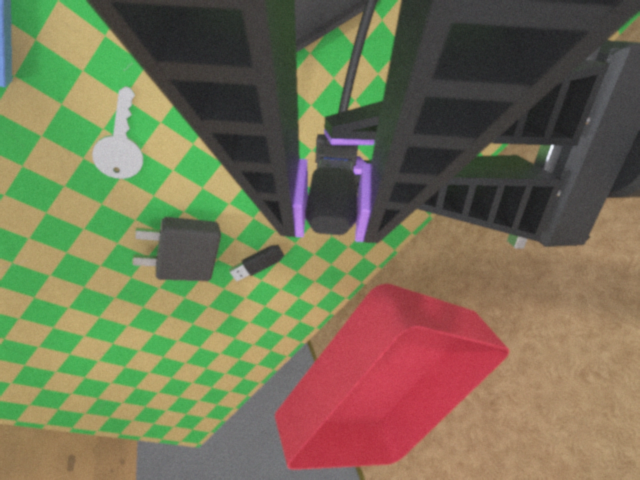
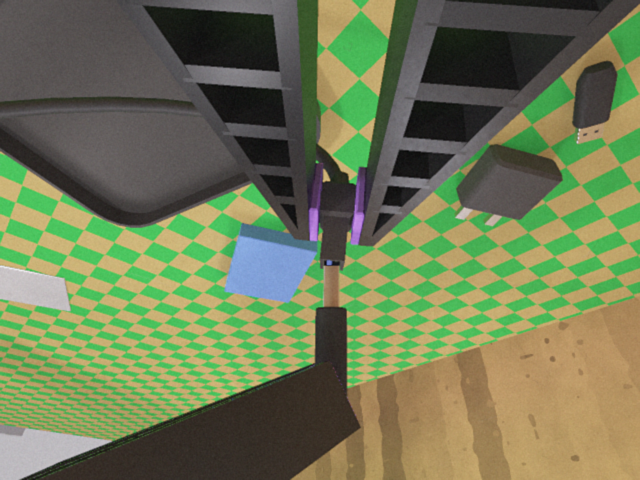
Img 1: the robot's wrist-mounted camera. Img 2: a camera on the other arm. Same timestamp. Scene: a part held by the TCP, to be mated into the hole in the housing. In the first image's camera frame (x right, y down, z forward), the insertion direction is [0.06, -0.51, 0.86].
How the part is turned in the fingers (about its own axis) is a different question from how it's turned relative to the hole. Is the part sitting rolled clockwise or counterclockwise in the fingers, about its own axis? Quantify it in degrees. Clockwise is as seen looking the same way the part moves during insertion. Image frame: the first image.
0 degrees
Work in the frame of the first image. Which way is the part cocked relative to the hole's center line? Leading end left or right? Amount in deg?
0 degrees
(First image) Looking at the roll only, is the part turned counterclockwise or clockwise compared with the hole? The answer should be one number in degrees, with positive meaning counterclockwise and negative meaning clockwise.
0
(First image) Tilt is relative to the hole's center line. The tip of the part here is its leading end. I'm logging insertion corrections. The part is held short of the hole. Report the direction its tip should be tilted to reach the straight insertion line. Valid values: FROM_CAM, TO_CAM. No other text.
FROM_CAM
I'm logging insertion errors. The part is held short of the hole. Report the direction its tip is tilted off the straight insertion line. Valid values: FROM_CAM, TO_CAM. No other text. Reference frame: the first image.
TO_CAM
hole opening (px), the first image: (335, 163)
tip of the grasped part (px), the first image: (335, 164)
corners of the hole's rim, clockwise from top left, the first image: (320, 157), (351, 159), (350, 170), (319, 168)
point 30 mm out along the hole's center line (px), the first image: (333, 194)
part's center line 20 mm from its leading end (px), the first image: (333, 188)
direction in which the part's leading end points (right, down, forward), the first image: [0.07, -0.58, 0.81]
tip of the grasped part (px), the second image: (331, 269)
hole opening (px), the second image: (331, 265)
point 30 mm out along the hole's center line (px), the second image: (322, 368)
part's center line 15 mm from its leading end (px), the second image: (330, 319)
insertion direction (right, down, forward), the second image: [0.10, -0.96, 0.26]
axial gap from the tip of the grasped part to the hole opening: 1 mm
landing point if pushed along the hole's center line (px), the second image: (331, 265)
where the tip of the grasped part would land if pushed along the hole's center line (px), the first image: (335, 163)
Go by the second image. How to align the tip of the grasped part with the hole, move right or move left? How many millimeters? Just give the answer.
0 mm
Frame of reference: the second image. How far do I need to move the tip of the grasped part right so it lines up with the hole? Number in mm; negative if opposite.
0
